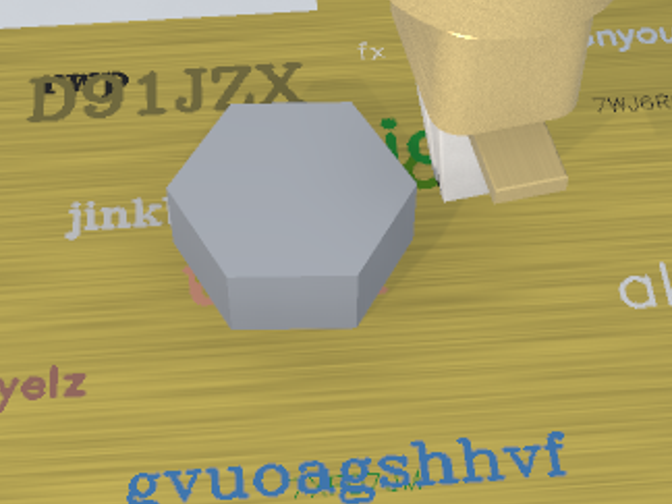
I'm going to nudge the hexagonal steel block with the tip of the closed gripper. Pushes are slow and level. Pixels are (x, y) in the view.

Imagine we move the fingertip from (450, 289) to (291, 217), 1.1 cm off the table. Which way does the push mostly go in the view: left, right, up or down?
left

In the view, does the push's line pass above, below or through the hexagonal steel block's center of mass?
Through it

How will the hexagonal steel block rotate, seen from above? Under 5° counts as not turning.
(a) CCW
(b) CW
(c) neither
c
